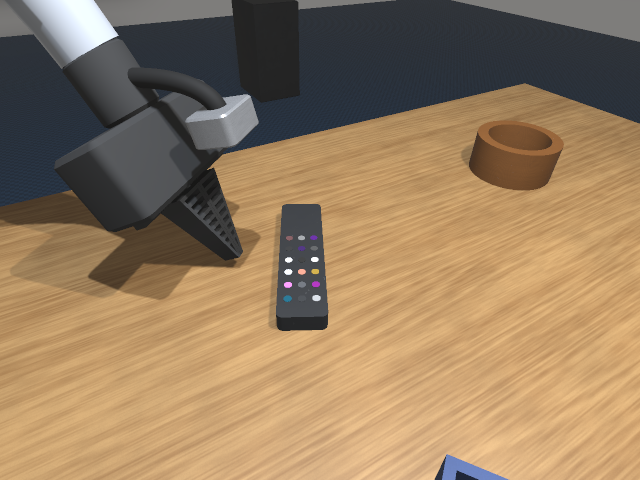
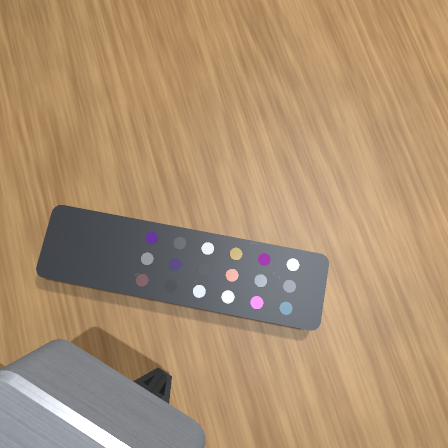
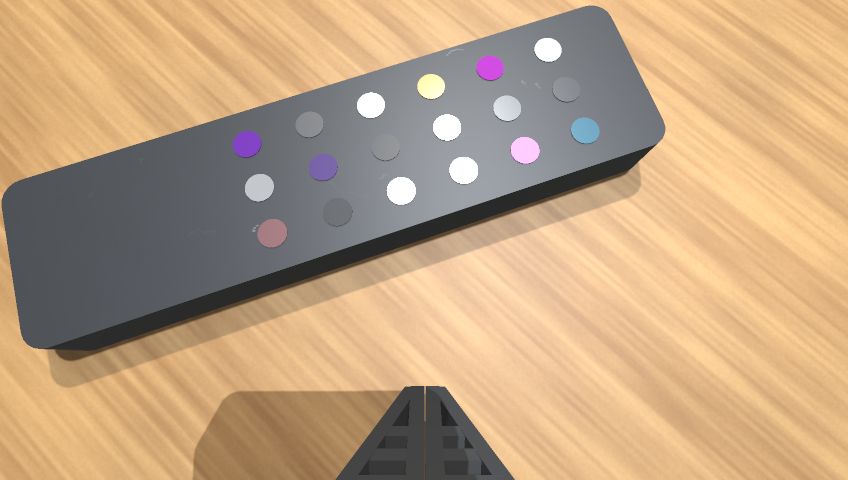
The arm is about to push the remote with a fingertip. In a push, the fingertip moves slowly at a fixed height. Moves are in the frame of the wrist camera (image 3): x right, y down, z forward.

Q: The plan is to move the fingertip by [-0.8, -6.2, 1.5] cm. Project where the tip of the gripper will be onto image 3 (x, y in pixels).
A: [395, 157]

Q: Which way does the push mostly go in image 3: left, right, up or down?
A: up

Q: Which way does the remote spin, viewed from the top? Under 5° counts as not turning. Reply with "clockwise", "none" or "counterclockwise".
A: counterclockwise

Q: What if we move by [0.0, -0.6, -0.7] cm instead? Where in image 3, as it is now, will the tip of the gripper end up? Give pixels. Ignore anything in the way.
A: [425, 403]

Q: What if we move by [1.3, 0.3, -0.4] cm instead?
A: [483, 441]

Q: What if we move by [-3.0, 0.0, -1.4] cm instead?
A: [272, 446]
